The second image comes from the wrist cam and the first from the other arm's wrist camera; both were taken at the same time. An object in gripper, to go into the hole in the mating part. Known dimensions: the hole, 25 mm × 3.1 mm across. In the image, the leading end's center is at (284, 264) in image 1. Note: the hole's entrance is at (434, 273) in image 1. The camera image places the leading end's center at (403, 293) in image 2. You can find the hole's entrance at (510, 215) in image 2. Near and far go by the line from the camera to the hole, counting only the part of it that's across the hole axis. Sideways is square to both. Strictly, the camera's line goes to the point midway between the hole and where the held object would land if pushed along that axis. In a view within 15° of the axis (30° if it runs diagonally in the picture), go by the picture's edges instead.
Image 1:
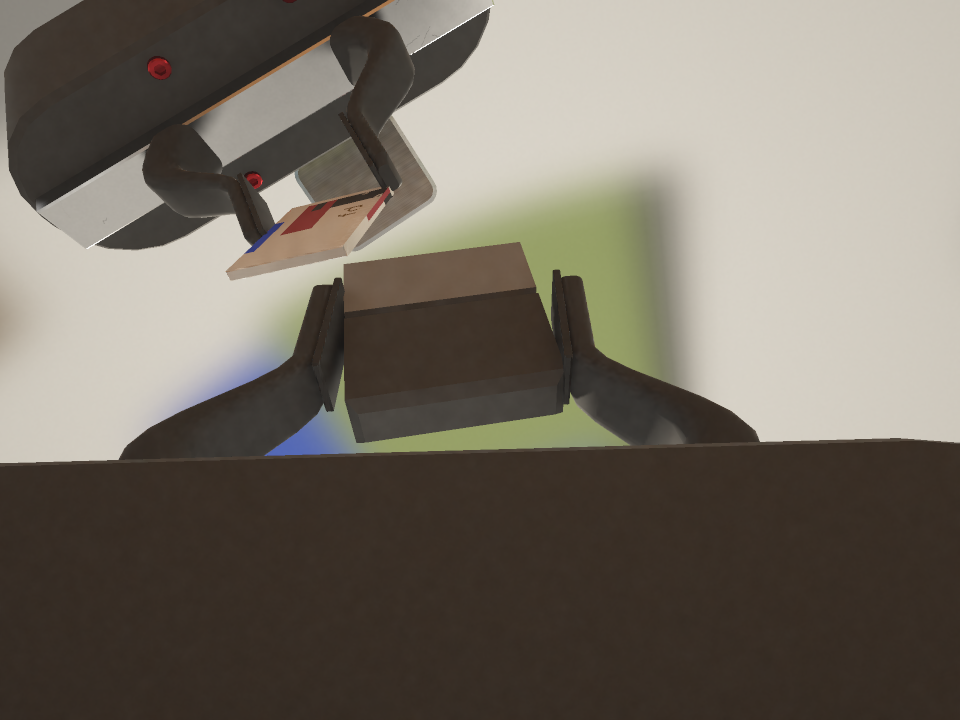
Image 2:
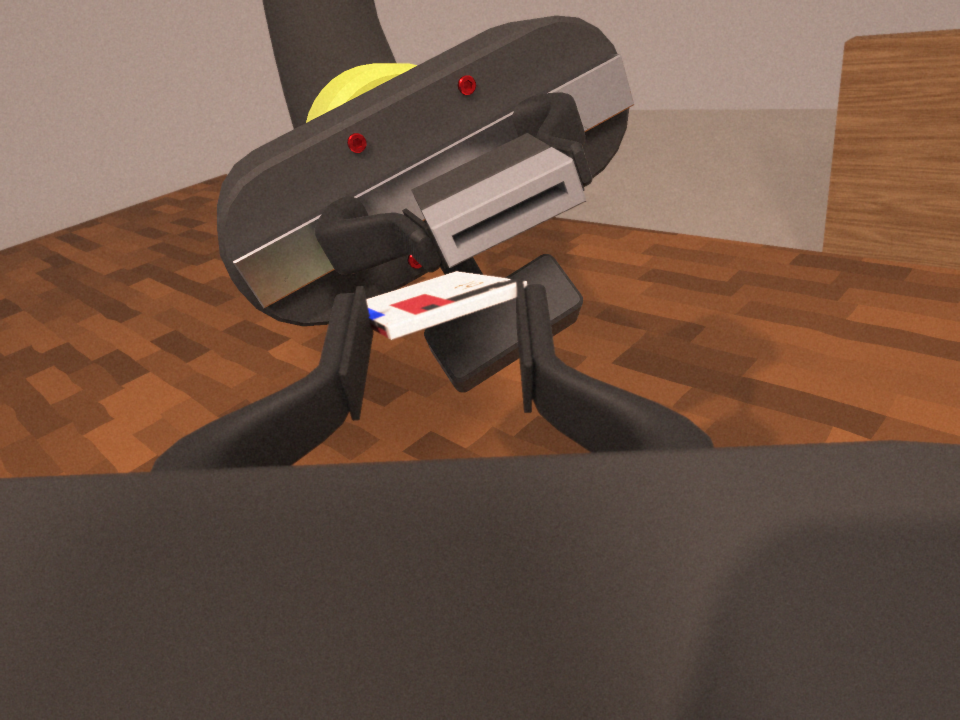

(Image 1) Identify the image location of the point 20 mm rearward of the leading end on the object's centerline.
(323, 221)
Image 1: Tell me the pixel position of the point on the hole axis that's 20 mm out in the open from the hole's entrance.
(424, 215)
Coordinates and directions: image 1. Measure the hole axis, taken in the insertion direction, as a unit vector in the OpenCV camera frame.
[0.15, 0.68, -0.72]
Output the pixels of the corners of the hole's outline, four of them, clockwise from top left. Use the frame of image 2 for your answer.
(451, 235), (563, 180), (568, 194), (457, 248)
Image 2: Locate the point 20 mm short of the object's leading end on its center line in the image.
(436, 302)
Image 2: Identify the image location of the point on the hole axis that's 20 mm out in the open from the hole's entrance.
(539, 245)
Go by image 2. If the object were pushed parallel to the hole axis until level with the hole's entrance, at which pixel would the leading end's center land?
(401, 287)
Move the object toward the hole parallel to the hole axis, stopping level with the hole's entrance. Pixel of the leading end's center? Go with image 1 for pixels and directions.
(283, 274)
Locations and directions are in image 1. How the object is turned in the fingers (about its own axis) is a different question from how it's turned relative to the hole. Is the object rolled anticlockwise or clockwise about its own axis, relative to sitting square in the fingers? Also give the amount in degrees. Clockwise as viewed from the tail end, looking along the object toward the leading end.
12° anticlockwise
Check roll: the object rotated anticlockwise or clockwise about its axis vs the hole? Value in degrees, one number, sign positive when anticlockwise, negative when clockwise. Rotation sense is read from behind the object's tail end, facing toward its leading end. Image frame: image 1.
-13
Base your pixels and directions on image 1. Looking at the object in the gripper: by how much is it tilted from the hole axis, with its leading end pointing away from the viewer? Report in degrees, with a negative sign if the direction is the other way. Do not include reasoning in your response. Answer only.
-8
